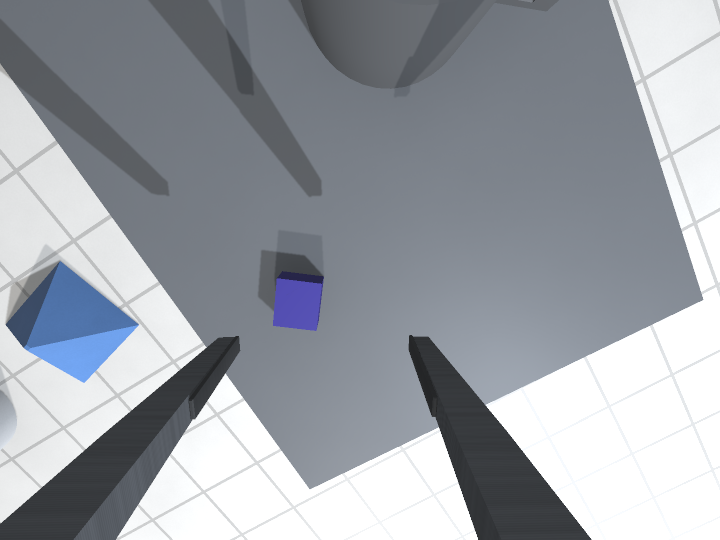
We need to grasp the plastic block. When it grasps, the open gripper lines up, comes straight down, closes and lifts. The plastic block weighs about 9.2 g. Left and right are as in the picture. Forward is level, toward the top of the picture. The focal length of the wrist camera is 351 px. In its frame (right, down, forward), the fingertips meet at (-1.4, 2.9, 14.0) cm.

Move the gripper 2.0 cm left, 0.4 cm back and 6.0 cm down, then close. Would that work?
Yes.
